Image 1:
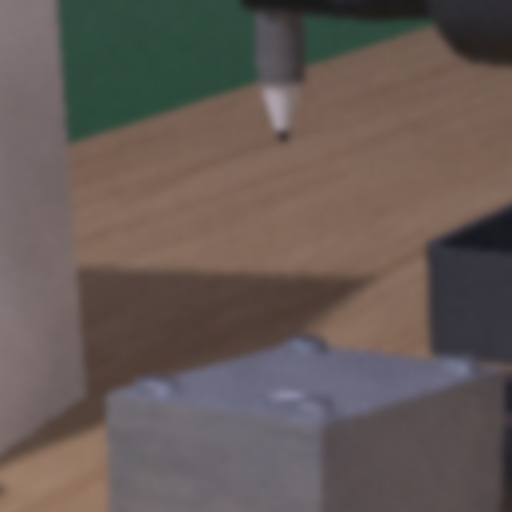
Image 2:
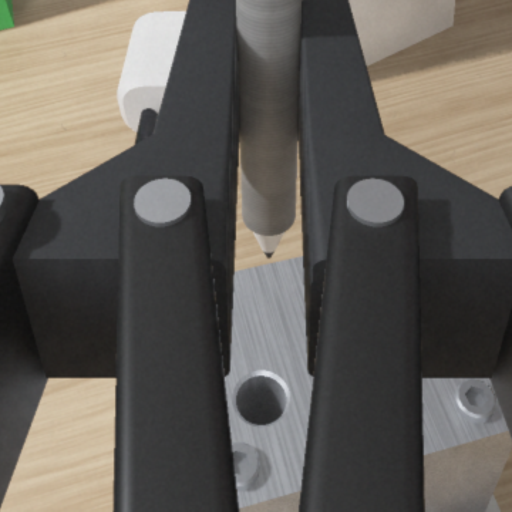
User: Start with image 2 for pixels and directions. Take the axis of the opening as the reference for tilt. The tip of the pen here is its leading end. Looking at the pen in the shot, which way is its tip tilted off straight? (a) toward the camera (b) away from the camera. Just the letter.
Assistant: a
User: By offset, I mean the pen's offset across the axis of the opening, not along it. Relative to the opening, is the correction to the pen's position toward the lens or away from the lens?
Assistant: Toward the lens
